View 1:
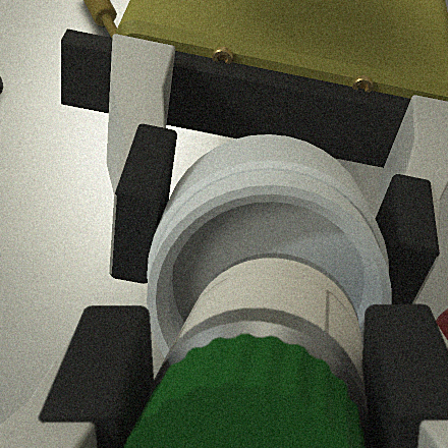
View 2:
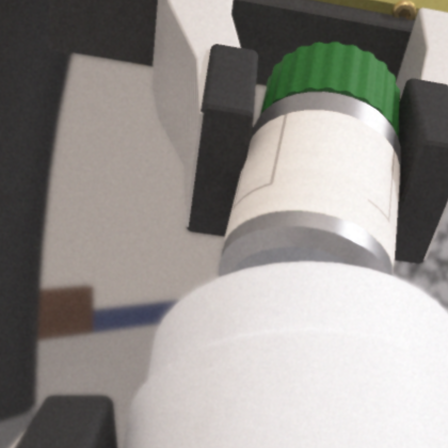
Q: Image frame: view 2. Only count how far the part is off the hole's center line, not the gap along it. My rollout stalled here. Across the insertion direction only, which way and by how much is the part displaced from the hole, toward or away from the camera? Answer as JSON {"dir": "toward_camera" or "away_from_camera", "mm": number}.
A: {"dir": "toward_camera", "mm": 1}
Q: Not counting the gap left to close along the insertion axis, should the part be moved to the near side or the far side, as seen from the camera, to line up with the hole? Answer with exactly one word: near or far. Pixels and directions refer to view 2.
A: far
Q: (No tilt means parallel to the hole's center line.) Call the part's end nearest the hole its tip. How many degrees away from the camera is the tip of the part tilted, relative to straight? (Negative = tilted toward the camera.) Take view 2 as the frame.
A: 4°
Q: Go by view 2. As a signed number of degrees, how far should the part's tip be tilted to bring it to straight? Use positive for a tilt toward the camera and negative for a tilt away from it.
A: +4°
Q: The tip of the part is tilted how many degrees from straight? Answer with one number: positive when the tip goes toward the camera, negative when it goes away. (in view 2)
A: -4°
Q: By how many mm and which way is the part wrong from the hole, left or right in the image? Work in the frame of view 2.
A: 1 mm left
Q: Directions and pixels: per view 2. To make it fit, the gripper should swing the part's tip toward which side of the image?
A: Right
